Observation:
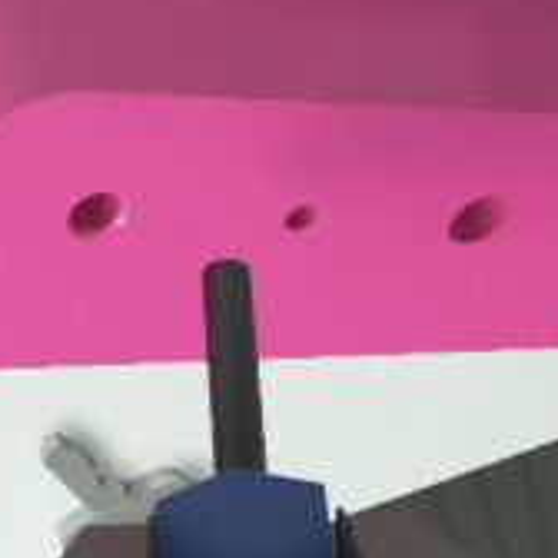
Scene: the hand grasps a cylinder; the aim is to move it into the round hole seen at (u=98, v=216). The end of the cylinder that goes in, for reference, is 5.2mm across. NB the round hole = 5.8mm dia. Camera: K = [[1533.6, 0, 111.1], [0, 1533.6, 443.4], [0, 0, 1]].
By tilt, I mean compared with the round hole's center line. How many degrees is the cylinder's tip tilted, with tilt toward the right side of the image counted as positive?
17°
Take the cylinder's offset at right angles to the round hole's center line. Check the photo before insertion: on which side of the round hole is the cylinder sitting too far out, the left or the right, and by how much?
The right, 10 mm
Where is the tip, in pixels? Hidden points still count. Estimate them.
(225, 274)
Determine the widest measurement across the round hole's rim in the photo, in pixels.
54
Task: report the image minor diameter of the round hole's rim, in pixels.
35
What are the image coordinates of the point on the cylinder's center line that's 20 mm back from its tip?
(238, 438)
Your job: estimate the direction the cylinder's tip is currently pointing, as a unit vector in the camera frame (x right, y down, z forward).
[-0.02, -0.85, 0.53]
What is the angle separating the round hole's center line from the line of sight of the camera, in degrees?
49
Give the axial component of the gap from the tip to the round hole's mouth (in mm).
13
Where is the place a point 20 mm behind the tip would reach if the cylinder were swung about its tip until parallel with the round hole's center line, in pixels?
(297, 424)
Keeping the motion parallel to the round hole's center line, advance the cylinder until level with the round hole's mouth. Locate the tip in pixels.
(183, 186)
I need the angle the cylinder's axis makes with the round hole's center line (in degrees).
17
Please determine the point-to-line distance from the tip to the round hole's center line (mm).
10
